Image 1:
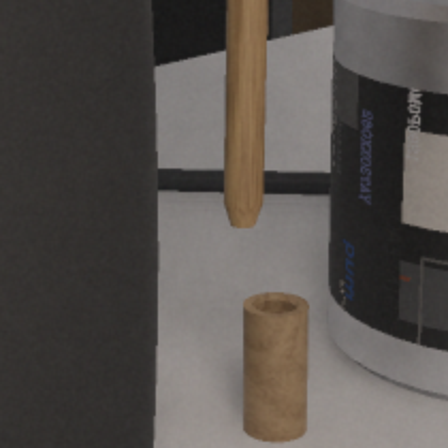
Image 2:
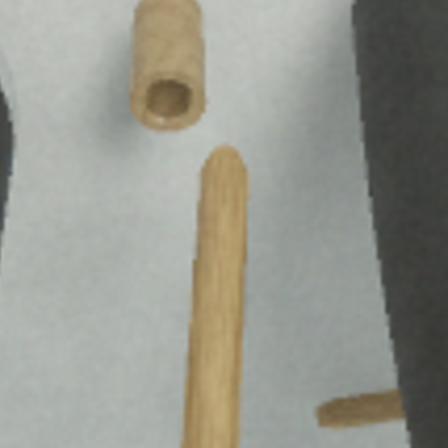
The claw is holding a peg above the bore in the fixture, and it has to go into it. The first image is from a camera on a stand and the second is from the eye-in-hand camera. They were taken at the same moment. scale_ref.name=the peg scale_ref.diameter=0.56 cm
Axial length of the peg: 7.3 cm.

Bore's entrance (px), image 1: (275, 304)

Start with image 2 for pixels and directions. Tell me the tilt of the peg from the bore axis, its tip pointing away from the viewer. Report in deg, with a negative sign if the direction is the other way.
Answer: -4

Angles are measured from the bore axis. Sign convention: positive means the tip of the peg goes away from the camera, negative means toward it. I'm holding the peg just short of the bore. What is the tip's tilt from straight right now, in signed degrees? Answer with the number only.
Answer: -4
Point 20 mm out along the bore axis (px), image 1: (276, 176)
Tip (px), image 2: (225, 156)

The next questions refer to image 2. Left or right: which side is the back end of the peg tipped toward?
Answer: Left
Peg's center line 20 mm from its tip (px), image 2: (218, 281)
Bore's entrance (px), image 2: (167, 102)
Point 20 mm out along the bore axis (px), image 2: (167, 202)

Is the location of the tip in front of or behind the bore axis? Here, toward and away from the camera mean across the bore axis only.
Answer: In front
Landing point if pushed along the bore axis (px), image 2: (221, 86)
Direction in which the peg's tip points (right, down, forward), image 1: [0.02, 0.96, 0.26]
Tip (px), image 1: (242, 225)

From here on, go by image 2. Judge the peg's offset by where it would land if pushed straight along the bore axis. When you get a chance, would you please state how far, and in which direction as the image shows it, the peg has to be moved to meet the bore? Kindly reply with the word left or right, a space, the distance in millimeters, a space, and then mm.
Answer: left 7 mm

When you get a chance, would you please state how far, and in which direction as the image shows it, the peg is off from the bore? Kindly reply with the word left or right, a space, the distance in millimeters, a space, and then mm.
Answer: right 7 mm
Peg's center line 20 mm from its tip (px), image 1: (245, 86)
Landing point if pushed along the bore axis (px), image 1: (242, 317)

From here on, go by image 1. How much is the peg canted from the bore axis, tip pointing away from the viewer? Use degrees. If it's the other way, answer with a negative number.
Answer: -5

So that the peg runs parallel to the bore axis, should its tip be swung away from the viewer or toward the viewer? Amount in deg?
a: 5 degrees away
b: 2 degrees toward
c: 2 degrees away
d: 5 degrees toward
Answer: a
